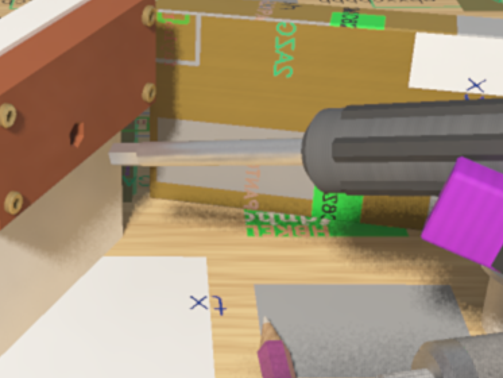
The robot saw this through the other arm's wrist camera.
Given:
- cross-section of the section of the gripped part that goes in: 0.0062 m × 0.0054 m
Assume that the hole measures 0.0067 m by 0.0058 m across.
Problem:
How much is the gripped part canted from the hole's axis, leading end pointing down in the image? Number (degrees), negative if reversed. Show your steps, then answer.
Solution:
Leading end at (114, 154)
50 mm back along its center line: (276, 151)
If it were straight, that would be at (293, 200)
The difference has a component of 42.3 px up in the image
At about 4.22 px/mm, that's 42.3 / 4.22 = 10.0 mm
Its tail end leans asin(10.0 / 50) = 12° that way, so its leading end points down in the image
Answer: +12
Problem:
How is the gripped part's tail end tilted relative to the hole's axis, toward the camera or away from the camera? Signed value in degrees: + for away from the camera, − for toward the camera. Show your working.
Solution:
If it were straight, the gripped part would be seen about 64° from end-on
It's seen about 49° from end-on
Its tail end leans 64 - 49 = 15° toward the camera, so its leading end points away from the camera
Answer: -15
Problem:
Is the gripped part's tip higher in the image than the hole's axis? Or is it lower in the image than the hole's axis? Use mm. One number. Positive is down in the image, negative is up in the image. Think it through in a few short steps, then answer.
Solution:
Leading end at (114, 154), hole at (76, 134)
Gap along the axis ≈ 12.3 mm
Pushed straight in, it lands at (75, 144)
Its miss has a component of 9.9 px down in the image
Scale that way ≈ 3.74 px/mm
Offset = 9.9 / 3.74 = 2.6 mm
Answer: +2.6
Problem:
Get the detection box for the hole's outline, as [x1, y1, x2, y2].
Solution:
[70, 123, 82, 145]
